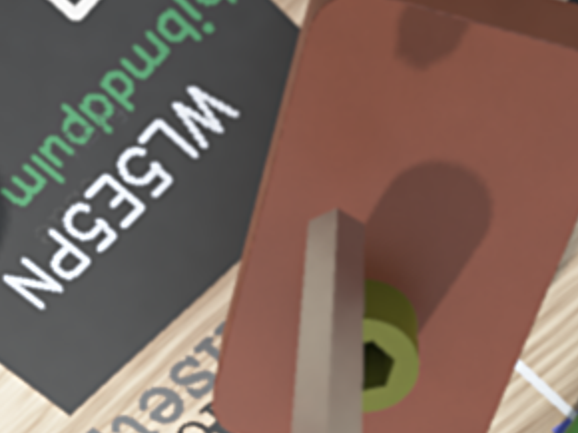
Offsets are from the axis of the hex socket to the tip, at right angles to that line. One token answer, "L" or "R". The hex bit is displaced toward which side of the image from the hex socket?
L
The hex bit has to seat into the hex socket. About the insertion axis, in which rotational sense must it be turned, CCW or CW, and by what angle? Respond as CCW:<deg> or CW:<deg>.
CW:13
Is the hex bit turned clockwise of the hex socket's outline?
No.
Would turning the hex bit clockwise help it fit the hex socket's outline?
Yes.
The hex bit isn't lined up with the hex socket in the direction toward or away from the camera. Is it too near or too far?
Too near
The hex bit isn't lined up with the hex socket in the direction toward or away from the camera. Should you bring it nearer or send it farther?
Farther
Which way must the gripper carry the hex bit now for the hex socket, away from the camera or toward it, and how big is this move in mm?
Away from the camera, 21 mm.
